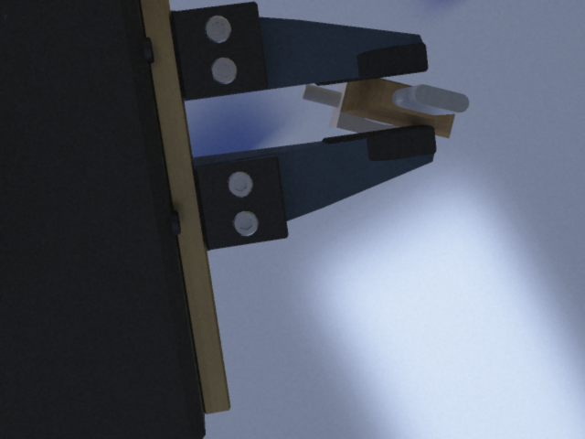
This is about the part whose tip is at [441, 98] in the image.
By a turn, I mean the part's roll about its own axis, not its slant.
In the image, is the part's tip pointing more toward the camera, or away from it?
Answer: toward
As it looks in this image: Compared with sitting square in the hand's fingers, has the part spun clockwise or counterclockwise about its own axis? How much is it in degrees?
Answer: 21.2 deg clockwise
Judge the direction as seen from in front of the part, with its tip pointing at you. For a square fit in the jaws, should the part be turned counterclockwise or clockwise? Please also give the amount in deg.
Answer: 21.2 deg counterclockwise
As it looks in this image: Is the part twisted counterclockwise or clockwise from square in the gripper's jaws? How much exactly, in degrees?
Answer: 21.2 deg clockwise
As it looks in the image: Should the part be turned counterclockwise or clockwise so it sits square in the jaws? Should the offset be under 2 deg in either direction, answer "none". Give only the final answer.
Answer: counterclockwise
